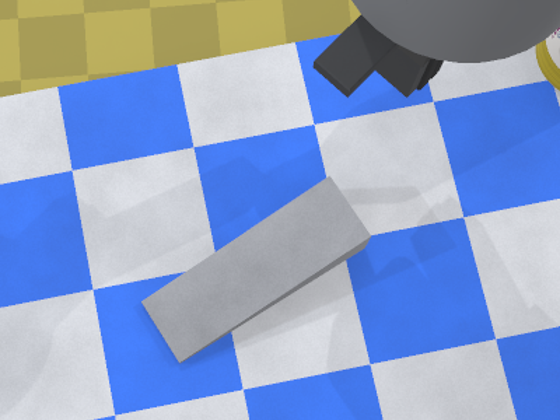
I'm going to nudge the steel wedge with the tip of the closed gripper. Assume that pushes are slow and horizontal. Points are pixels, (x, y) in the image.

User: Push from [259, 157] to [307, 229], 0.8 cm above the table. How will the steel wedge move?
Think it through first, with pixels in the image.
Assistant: In the image, it goes mostly down.
The center of mass is at [277, 257].
The push's line passes right of the center of mass.
Pushing down, right of the center of mass, turns it clockwise.
Answer: It slides, and turns clockwise by about 20° (seen from above).
